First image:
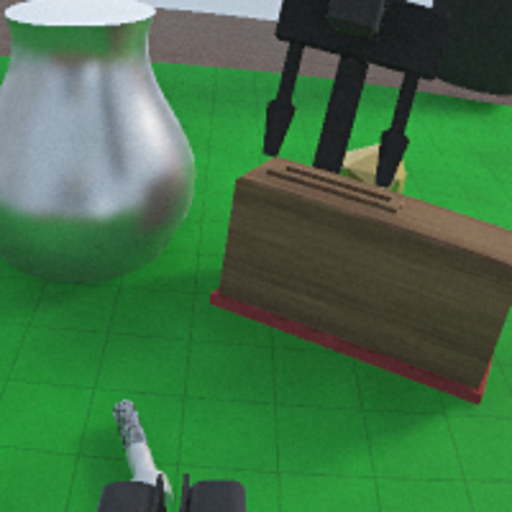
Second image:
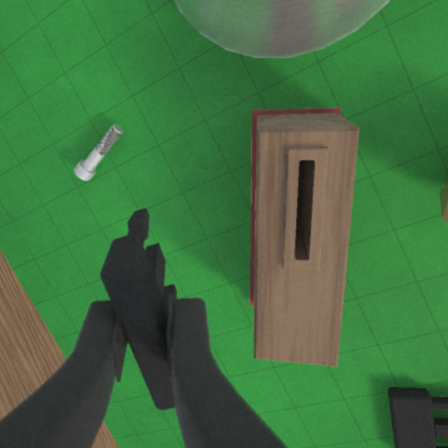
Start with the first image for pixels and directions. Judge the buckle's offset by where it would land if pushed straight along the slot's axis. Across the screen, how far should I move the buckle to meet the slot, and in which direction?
3.4 mm to the right
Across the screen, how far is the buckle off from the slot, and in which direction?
3.4 mm to the left
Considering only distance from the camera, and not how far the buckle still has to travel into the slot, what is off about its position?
It is too close to the camera
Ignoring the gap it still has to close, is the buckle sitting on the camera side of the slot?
Yes
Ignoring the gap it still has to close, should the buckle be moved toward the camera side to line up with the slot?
No
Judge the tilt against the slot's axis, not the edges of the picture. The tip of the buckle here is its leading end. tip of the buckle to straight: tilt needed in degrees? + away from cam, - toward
+10°
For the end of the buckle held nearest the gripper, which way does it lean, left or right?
right
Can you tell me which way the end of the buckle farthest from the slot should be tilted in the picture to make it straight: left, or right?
Left
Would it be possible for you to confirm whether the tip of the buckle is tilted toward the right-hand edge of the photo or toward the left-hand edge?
It is tilted toward the left-hand edge.
